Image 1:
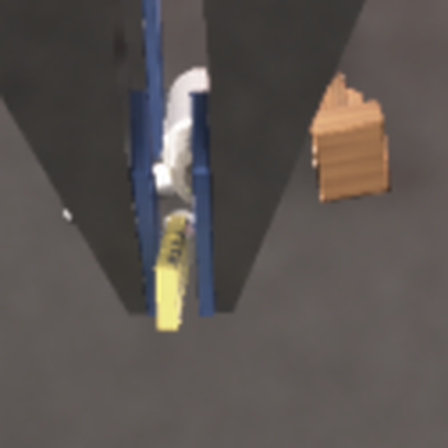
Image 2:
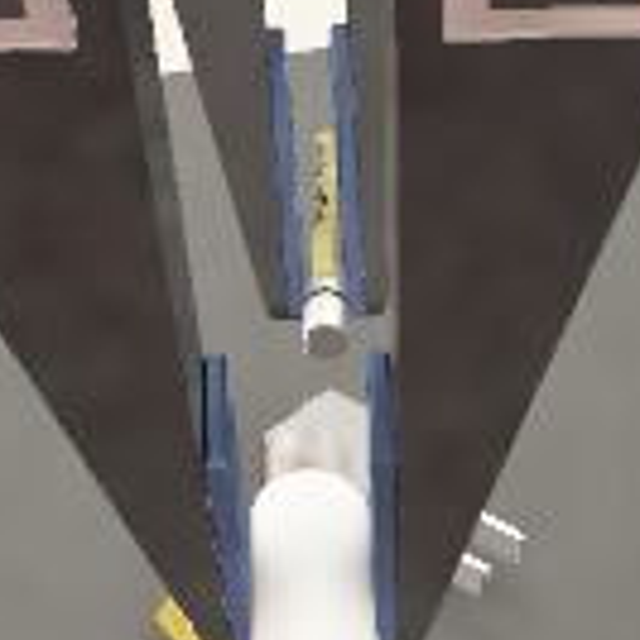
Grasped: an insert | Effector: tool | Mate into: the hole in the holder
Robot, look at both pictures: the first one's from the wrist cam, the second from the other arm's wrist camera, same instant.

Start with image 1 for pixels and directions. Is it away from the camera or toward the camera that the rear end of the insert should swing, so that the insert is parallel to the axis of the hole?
away
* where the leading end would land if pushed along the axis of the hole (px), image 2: (330, 463)
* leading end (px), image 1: (182, 228)
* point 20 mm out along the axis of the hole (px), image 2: (306, 344)
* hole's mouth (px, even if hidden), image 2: (309, 463)
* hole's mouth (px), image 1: (199, 176)
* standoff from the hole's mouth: 20 mm
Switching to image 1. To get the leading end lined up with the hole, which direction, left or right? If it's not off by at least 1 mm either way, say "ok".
right
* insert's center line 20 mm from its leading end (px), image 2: (325, 219)
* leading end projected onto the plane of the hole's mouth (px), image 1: (185, 177)
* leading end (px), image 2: (326, 342)
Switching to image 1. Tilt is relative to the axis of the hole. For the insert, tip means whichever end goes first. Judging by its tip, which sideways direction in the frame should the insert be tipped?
Left
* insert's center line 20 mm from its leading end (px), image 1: (172, 272)
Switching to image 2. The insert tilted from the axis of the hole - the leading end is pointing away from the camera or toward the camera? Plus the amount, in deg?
away, 6°
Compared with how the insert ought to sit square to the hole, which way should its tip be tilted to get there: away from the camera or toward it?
Toward it
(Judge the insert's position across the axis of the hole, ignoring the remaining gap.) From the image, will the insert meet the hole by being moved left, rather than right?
Yes
